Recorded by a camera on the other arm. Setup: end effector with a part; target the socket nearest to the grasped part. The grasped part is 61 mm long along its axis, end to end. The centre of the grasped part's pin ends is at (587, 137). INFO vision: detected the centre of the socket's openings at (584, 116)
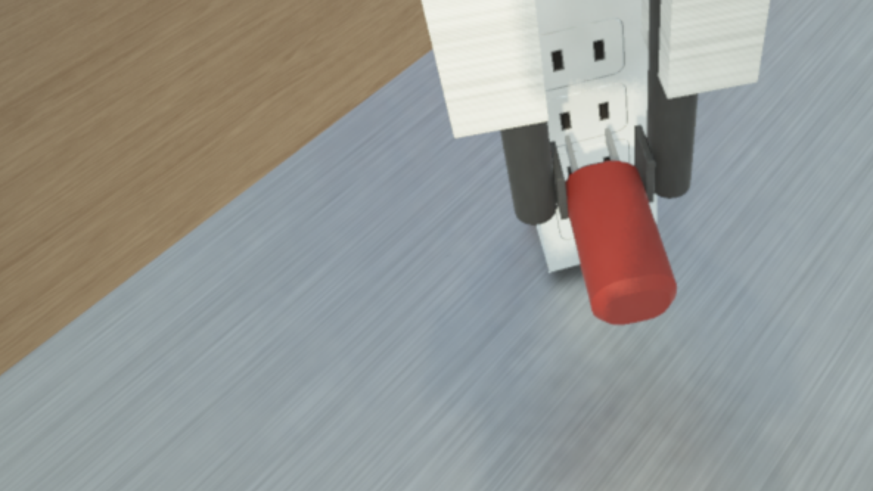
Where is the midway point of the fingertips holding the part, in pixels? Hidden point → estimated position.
(602, 192)
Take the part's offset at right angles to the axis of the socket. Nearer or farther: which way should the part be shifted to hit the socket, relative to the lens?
Nearer
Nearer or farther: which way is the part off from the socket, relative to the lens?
Farther
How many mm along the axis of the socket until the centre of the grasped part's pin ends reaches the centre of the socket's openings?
8 mm
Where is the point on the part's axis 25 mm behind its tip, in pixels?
(605, 200)
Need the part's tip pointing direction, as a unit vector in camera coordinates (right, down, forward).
[-0.18, -0.69, 0.70]
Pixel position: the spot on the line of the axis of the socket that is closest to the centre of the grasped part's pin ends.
(591, 133)
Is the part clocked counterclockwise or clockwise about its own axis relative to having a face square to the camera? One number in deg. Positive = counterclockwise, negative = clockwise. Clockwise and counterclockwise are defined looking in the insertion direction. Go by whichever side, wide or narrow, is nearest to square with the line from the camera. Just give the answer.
-8
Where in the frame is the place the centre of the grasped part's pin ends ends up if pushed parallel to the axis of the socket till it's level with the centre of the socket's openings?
(580, 120)
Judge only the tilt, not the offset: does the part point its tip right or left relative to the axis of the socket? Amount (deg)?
4° right
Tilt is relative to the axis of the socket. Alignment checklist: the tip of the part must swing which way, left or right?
left
